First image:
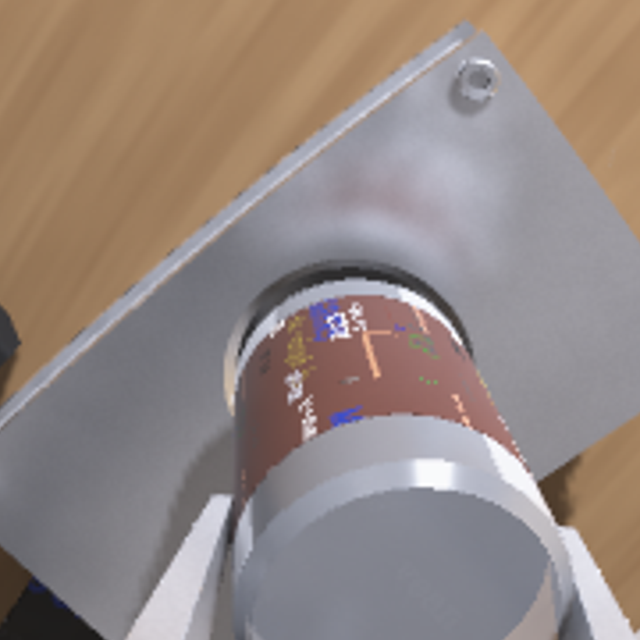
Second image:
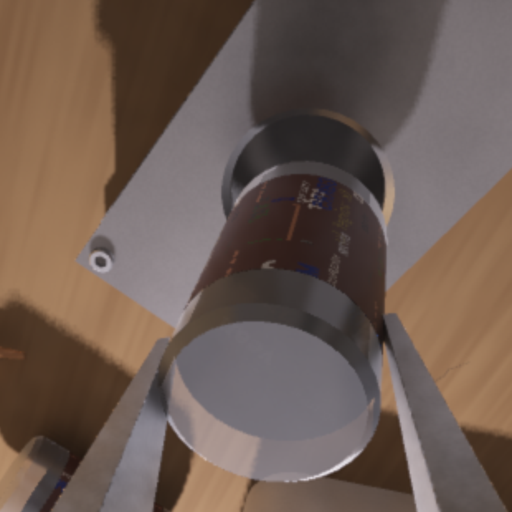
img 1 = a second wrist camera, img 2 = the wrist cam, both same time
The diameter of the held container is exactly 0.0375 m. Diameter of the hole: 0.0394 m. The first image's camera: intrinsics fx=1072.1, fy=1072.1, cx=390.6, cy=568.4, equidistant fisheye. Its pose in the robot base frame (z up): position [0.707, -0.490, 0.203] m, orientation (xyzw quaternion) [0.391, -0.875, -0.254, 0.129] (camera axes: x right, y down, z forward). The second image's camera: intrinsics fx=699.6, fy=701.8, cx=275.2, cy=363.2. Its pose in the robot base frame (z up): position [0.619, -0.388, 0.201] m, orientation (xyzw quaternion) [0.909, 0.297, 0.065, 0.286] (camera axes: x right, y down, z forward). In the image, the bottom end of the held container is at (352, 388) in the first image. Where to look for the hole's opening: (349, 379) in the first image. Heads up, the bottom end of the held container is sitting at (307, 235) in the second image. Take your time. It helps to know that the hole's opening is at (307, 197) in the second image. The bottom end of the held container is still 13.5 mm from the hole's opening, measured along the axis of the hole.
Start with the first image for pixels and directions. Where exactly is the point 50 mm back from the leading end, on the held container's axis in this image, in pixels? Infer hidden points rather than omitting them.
(391, 552)
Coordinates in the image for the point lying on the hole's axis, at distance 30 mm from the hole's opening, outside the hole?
(347, 459)
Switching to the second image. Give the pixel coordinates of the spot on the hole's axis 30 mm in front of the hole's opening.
(305, 248)
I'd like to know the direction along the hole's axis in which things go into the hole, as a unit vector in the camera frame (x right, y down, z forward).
[0.05, -0.56, 0.83]
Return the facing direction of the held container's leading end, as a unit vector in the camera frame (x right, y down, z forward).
[0.14, -0.58, 0.80]
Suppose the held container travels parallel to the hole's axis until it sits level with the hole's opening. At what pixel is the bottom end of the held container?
(308, 213)
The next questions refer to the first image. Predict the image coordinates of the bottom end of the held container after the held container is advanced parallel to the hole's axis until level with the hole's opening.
(352, 356)
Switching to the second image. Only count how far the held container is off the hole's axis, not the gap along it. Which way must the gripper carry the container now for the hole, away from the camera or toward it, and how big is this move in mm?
Toward the camera, 4.2 mm.
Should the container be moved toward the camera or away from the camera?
toward the camera
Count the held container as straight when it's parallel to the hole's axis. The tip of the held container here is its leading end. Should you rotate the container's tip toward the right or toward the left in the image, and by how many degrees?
Toward the left, 5.3°
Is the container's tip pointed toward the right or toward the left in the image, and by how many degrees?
Toward the right, 5.3°
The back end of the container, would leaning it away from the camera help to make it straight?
No
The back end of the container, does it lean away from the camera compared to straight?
Yes
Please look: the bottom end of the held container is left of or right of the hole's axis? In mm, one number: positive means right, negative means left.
0.4
